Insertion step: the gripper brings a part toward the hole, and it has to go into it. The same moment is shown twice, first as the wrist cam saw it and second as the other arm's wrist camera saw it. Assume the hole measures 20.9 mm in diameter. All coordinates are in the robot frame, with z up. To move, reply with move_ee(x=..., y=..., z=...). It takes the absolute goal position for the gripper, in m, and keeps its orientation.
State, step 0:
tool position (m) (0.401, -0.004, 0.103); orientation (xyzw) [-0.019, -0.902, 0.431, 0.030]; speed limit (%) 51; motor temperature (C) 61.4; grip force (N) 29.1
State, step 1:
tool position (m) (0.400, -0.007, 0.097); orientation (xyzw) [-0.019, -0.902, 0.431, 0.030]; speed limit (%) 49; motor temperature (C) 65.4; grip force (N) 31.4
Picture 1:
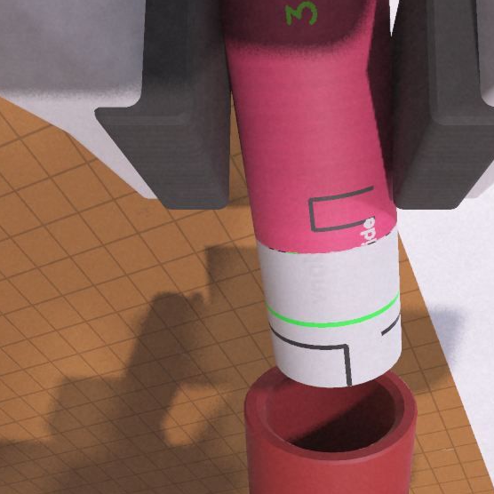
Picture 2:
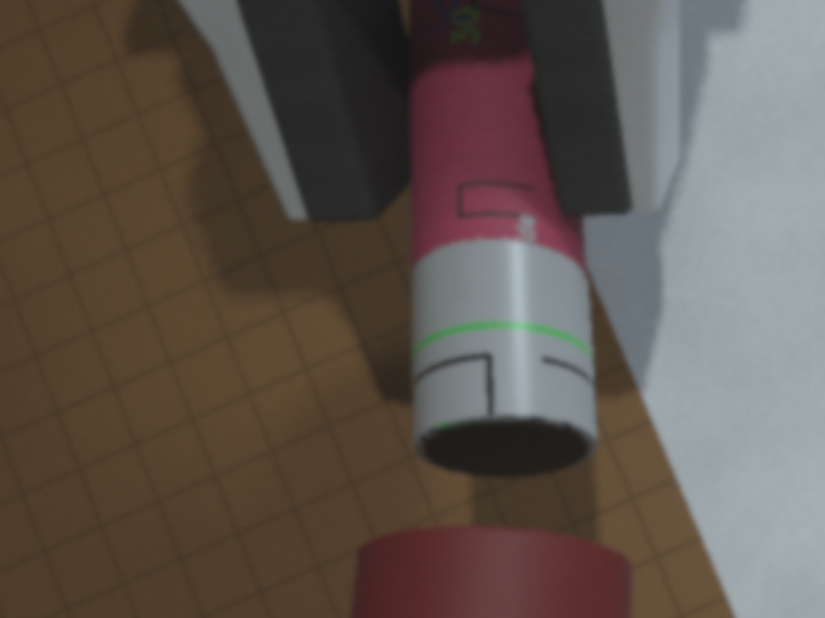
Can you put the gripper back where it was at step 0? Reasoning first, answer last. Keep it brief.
Now at (0.400, -0.007, 0.097)
Move by (0.001, 0.003, 0.006)
x: 0.400 + 0.001 = 0.401
y: -0.007 + 0.003 = -0.004
z: 0.097 + 0.006 = 0.103
So: move_ee(x=0.401, y=-0.004, z=0.103)

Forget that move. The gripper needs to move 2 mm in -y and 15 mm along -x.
move_ee(x=0.385, y=-0.009, z=0.097)
